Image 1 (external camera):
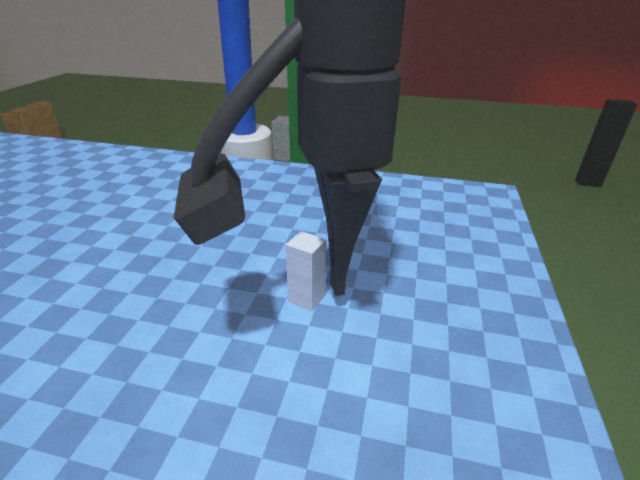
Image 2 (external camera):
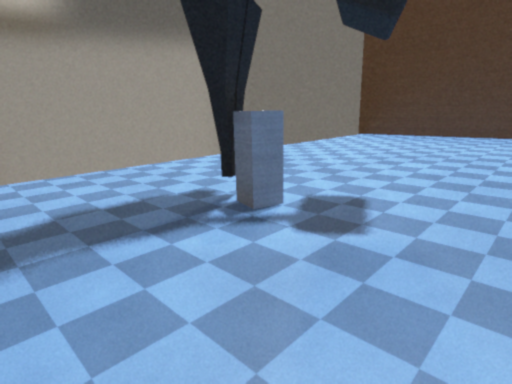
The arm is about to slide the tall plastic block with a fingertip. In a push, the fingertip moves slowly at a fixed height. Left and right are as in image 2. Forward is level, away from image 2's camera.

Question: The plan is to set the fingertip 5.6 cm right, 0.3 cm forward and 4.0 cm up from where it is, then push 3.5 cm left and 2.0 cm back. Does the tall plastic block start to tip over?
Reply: Yes
